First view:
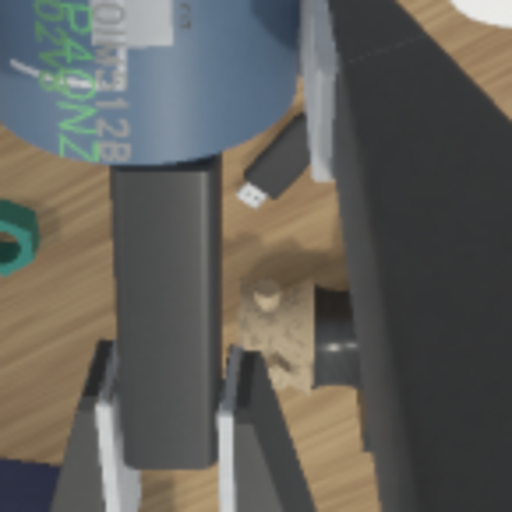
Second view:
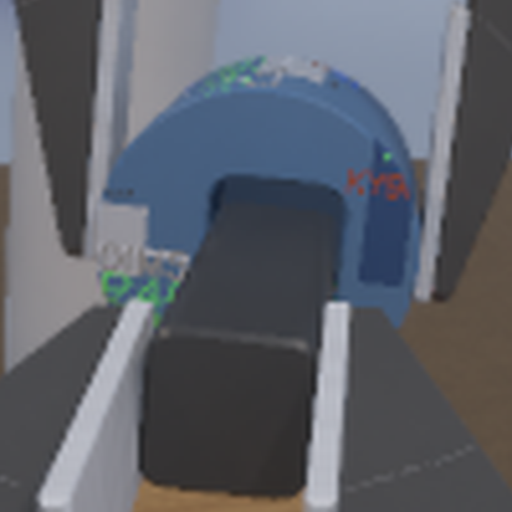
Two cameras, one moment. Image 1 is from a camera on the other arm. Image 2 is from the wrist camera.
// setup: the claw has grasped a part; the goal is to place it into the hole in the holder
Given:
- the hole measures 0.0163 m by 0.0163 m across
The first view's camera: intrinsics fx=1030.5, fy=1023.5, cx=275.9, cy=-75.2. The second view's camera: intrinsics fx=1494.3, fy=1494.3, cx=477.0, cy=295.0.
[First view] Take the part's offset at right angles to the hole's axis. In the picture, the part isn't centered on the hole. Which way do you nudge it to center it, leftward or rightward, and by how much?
Leftward, 0.8 mm
